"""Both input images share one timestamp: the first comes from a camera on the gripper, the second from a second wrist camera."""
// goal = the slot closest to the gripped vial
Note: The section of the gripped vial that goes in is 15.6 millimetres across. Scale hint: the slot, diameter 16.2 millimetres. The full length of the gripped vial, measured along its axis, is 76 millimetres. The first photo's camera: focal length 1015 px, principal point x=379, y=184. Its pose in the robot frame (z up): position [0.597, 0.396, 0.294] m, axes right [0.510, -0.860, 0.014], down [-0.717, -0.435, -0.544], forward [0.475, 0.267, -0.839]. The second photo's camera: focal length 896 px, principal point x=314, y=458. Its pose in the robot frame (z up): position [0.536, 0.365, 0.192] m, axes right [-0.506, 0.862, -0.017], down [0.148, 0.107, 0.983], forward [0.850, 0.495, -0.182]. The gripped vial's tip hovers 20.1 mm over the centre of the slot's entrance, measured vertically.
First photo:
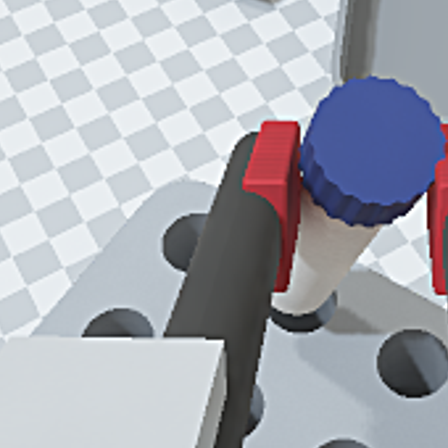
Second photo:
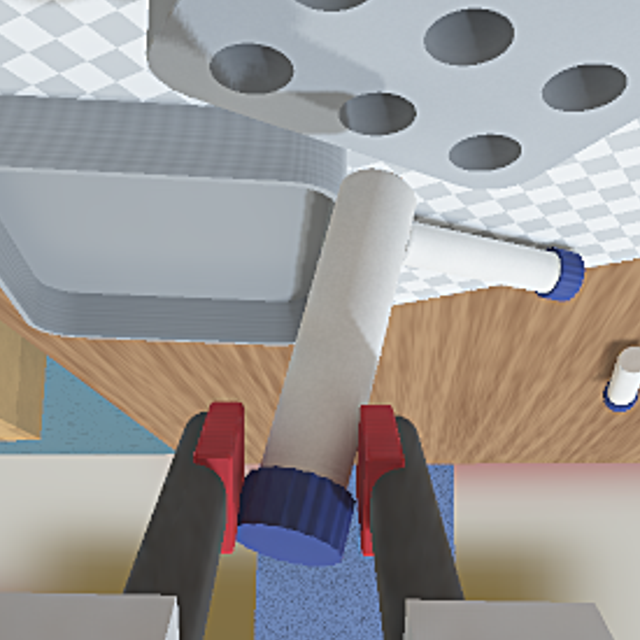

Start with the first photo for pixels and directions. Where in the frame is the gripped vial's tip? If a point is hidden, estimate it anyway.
x=295, y=278
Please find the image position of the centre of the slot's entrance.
x=301, y=300
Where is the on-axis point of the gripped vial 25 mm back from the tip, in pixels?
x=316, y=243
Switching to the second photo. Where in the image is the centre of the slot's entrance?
x=377, y=115
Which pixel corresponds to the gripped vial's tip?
x=378, y=193
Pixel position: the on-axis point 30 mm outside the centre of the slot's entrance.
x=376, y=250
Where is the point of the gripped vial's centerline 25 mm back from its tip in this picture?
x=351, y=296
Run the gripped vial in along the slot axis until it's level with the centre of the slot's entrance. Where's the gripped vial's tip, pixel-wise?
x=379, y=101
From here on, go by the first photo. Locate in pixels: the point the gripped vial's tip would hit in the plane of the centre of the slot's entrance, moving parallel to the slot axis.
x=300, y=320
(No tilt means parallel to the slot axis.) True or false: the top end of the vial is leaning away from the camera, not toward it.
False
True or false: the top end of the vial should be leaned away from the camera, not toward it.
True
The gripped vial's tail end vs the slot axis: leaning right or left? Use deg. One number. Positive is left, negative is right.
-11
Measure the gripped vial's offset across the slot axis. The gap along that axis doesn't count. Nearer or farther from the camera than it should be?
nearer
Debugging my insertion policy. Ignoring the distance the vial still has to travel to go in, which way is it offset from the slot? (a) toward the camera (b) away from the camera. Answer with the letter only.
a
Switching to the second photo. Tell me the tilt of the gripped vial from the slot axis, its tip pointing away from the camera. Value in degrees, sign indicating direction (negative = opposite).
+13
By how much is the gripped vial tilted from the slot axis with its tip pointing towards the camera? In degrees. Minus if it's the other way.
-13
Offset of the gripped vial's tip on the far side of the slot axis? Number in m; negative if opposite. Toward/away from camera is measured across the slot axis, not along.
-0.005
